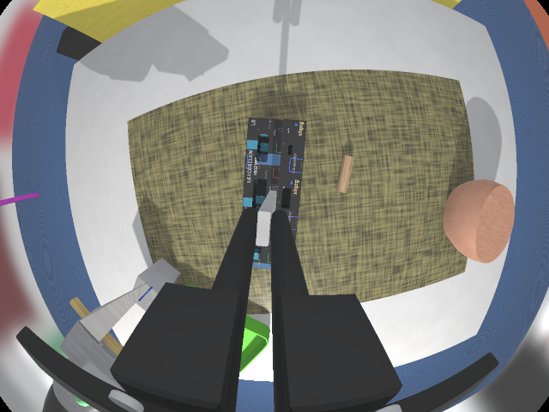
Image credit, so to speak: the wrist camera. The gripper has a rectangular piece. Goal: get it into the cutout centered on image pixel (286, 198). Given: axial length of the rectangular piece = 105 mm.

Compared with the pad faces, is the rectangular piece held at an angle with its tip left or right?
right

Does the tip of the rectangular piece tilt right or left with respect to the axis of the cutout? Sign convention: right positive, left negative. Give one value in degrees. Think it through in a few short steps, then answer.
Tip at [272, 200]
50 mm back along its center line: [269, 210]
If it were straight, that would be at [267, 209]
The difference has a component of 2.0 px right
At about 1.11 px/mm, that's 2.0 / 1.11 = 1.8 mm
Its back end leans asin(1.8 / 50) = 2° that way, so its tip points left
Answer: -2

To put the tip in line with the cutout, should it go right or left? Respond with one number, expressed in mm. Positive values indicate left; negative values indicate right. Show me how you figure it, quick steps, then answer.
Tip at [272, 200], cutout at [286, 198]
Gap along the axis ≈ 17.8 mm
Pushed straight in, it lands at [273, 198]
Its miss has a component of 12.3 px left
Scale that way ≈ 0.82 px/mm
Offset = 12.3 / 0.82 = 15.0 mm
Answer: -15.0

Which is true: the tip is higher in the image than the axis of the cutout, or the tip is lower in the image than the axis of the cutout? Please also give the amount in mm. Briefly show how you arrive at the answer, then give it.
Tip at [272, 200], cutout at [286, 198]
Gap along the axis ≈ 17.8 mm
Pushed straight in, it lands at [273, 198]
Its miss has a component of 0.5 px down in the image
Scale that way ≈ 0.82 px/mm
Offset = 0.5 / 0.82 = 0.6 mm
Answer: lower, 0.6 mm
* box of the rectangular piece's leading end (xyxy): [268, 190, 276, 211]
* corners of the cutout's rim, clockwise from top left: [283, 187], [290, 188], [289, 208], [281, 207]
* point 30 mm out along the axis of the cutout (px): [285, 202]
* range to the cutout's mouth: 25.2 cm
